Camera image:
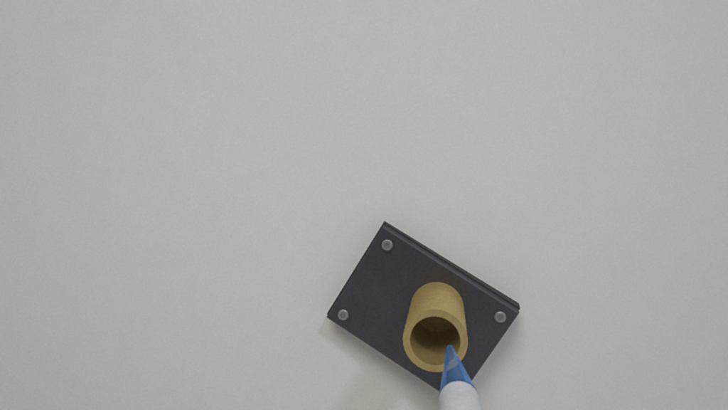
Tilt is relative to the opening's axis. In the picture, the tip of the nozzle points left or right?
left
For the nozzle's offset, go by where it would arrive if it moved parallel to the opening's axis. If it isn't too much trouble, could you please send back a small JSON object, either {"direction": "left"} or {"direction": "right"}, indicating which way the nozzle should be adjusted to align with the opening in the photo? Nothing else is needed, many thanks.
{"direction": "left"}
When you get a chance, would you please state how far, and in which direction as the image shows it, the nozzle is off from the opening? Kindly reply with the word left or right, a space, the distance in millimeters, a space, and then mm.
right 5 mm
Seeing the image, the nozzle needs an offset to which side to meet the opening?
The left
